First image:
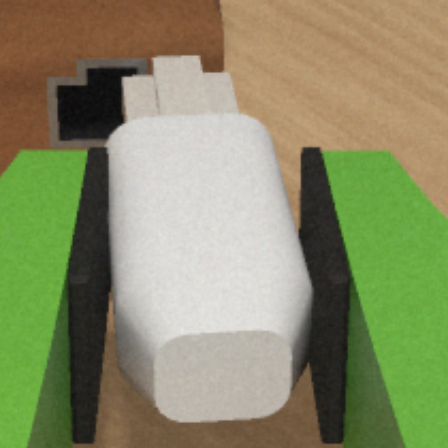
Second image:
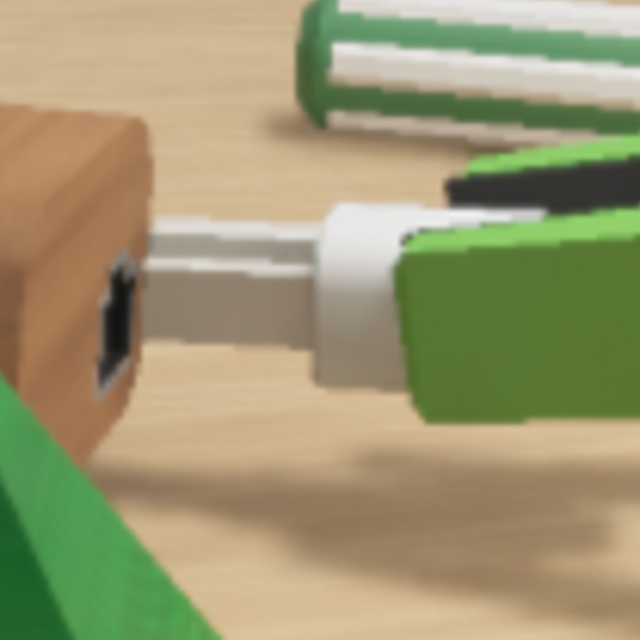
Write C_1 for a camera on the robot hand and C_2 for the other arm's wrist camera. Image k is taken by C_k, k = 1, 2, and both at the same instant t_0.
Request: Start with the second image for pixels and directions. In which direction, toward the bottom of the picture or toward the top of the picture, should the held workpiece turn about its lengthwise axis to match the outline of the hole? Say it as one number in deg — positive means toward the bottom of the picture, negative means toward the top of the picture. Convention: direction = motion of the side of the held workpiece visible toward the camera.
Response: -1
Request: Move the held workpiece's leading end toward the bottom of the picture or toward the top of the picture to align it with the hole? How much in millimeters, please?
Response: down, 4.3 mm
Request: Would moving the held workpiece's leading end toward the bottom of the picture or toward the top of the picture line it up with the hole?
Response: down
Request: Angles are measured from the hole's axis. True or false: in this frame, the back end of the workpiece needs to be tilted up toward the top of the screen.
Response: False
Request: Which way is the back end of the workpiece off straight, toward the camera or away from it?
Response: Away from the camera, by 2°.
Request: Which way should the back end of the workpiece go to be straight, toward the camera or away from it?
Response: Toward the camera, by 2°.
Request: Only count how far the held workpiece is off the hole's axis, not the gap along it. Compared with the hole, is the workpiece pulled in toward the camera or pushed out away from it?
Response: Pushed out
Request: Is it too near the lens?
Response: No
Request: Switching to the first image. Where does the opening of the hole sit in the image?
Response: (112, 112)
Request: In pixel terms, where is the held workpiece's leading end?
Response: (175, 99)
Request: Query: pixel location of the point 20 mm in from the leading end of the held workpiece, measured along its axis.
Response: (192, 199)
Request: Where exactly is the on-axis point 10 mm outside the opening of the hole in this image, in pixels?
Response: (112, 163)
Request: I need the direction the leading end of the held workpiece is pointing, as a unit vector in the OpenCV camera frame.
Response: [-0.09, -0.50, 0.86]
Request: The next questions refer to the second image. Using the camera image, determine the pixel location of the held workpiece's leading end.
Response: (151, 285)
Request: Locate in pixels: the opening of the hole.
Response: (116, 331)
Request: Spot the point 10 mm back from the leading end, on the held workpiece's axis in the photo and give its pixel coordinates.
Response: (265, 291)
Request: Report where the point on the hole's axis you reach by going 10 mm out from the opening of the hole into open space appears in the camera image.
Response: (230, 344)
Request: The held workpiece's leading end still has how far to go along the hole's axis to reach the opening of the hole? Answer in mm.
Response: 1.4 mm
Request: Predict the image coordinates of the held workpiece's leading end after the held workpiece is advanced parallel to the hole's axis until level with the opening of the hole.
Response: (135, 284)
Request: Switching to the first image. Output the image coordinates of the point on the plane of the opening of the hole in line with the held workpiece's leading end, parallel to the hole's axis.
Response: (175, 93)
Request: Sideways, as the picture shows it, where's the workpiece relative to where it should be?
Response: Too far right
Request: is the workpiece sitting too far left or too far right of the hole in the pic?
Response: too far right
